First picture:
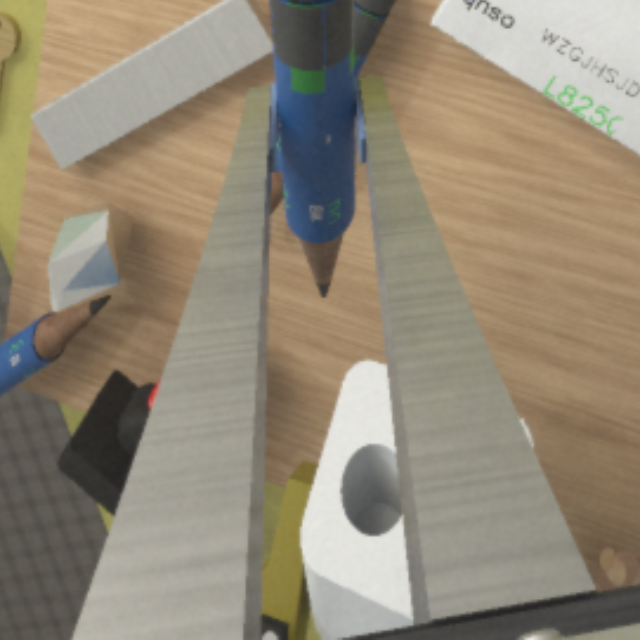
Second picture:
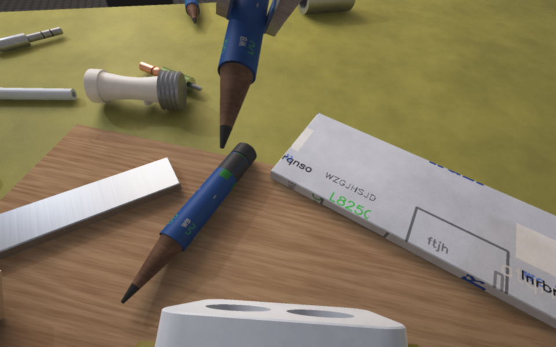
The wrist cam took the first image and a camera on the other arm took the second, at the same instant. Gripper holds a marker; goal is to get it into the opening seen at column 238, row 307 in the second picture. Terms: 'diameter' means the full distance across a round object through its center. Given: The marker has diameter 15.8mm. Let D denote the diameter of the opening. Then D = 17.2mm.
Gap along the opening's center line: 51.9 mm
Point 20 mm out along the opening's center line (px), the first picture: (370, 443)
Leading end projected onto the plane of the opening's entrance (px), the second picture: (199, 301)
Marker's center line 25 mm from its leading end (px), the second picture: (233, 91)
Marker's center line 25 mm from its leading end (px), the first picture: (321, 230)
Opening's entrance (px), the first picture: (374, 487)
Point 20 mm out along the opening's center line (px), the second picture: (246, 230)

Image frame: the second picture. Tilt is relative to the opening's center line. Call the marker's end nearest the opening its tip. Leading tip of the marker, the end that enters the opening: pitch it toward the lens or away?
Toward the lens

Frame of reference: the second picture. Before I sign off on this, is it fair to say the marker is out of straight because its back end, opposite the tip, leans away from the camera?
No
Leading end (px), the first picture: (324, 294)

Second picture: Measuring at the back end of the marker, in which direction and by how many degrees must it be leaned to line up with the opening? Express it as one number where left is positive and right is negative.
+2.9°

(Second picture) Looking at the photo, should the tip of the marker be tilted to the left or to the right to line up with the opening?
To the right.
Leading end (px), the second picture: (221, 147)

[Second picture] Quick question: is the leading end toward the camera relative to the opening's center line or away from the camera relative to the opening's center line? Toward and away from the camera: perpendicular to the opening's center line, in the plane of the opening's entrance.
Away

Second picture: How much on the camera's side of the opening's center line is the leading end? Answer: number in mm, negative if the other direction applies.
-14.0
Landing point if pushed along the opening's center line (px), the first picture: (336, 415)

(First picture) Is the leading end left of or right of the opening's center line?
Left

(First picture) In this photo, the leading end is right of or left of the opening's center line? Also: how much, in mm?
Left, 8.0 mm

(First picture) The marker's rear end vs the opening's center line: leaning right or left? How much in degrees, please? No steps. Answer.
Right, 2.3°

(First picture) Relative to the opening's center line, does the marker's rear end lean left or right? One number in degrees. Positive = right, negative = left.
2.3

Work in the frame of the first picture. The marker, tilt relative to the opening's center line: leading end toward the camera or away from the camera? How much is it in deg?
Away, 3.1°
